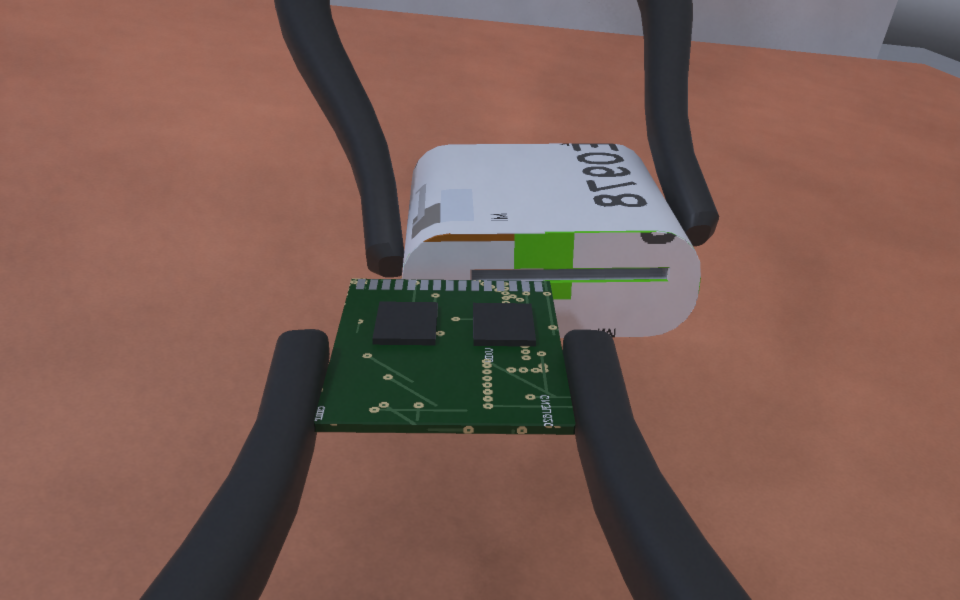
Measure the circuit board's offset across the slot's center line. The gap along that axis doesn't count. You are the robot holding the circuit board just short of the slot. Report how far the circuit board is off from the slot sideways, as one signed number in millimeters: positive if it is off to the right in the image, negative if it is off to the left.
-19 mm
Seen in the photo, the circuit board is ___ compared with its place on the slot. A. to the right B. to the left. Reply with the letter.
B
